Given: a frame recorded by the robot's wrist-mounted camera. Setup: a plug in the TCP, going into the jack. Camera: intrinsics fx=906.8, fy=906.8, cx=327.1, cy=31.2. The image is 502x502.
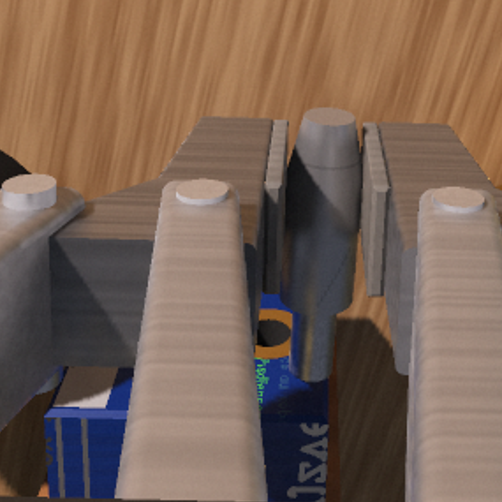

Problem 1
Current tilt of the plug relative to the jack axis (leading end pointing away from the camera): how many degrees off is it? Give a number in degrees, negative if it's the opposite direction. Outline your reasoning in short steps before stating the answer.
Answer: If it were straight, the plug would be seen about 53° from end-on
It's seen about 54° from end-on
Its tail end leans 54 - 53 = 1° farther from the camera, so its leading end points closer to the camera
Final answer: -1
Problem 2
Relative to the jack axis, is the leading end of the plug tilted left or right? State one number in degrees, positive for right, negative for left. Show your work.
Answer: Leading end at (309, 373)
30 mm back along its center line: (327, 150)
If it were straight, that would be at (318, 153)
The difference has a component of 8.8 px right
At about 8.62 px/mm, that's 8.8 / 8.62 = 1.0 mm
Its tail end leans asin(1.0 / 30) = 2° that way, so its leading end points left
Final answer: -2
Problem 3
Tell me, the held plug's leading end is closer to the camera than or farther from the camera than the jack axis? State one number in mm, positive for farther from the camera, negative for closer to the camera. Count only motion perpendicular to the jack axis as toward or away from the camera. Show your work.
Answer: Leading end at (309, 373), jack at (267, 333)
Gap along the axis ≈ 2.1 mm
Pushed straight in, it lands at (309, 388)
Its miss has a component of 54.0 px closer to the camera
Scale that way ≈ 4.83 px/mm
Offset = 54.0 / 4.83 = 11.2 mm
Final answer: -11.2
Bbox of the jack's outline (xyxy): [245, 319, 290, 347]
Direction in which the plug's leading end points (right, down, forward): [-0.07, 0.96, 0.26]
